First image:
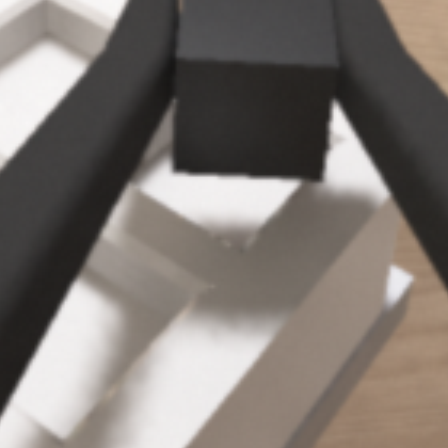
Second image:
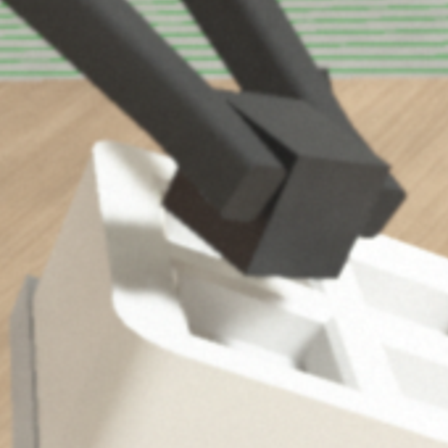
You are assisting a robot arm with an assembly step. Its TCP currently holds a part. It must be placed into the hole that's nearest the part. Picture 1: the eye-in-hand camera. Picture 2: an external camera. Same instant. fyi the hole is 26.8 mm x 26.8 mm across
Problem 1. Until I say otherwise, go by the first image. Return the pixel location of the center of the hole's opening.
(219, 148)

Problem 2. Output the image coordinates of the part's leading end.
(247, 125)

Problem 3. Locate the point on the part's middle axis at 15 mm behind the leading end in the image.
(254, 46)

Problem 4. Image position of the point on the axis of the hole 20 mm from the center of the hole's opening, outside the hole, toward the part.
(226, 49)

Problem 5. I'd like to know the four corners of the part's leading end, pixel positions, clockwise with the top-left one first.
(179, 73), (315, 81), (324, 182), (171, 174)

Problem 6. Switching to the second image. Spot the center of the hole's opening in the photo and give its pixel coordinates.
(263, 323)

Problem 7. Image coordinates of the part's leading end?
(249, 243)

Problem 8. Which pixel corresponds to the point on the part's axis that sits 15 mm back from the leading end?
(287, 160)

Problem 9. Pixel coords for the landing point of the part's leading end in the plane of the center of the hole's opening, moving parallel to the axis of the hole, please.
(223, 302)

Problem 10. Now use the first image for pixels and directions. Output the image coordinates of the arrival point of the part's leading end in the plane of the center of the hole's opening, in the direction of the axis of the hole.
(243, 178)

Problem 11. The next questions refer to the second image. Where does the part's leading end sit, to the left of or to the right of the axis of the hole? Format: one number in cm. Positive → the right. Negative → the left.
-0.72

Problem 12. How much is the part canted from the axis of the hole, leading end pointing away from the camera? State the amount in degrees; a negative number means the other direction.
0.0

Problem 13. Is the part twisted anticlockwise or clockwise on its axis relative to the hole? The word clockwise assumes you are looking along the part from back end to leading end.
anticlockwise

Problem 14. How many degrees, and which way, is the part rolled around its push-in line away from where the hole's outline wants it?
34.8° counterclockwise.
